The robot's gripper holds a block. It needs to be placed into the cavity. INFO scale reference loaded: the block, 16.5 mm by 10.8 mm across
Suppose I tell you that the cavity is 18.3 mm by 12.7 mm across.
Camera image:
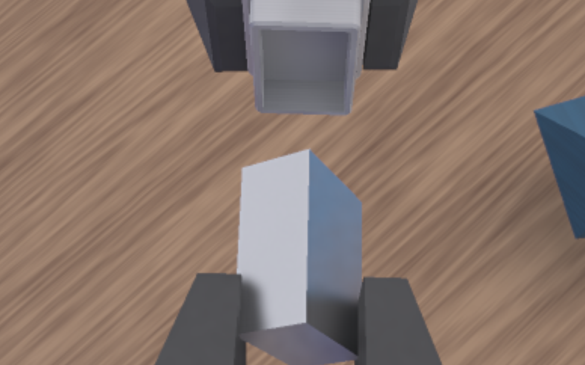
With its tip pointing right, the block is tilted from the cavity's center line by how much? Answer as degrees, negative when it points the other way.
0

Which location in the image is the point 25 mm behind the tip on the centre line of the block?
(300, 346)

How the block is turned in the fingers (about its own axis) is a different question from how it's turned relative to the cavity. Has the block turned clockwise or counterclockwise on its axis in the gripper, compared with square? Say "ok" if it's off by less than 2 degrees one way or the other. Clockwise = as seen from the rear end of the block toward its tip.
counterclockwise

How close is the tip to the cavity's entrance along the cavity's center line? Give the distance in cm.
1.48 cm

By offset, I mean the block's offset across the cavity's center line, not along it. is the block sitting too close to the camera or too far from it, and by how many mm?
too far from the camera, 6.3 mm

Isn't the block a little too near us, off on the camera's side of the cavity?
No

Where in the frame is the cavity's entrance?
(304, 73)

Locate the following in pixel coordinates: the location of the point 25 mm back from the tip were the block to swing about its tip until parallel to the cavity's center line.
(300, 346)

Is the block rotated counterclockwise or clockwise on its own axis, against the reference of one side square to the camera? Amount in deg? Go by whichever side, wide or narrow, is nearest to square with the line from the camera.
counterclockwise, 30 degrees

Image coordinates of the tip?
(304, 185)

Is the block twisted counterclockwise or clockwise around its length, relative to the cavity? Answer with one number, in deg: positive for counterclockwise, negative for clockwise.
30

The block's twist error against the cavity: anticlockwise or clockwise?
The twist error is anticlockwise.

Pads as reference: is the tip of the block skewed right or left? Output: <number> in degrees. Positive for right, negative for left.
0

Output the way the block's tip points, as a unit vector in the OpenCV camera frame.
[0.02, -0.94, 0.33]

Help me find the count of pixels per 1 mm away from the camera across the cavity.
4.4

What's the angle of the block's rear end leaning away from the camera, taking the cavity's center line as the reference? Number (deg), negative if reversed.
0

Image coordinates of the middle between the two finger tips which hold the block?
(302, 293)

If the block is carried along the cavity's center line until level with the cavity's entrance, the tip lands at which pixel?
(306, 100)

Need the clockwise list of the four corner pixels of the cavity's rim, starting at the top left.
(258, 29), (351, 32), (344, 112), (262, 110)
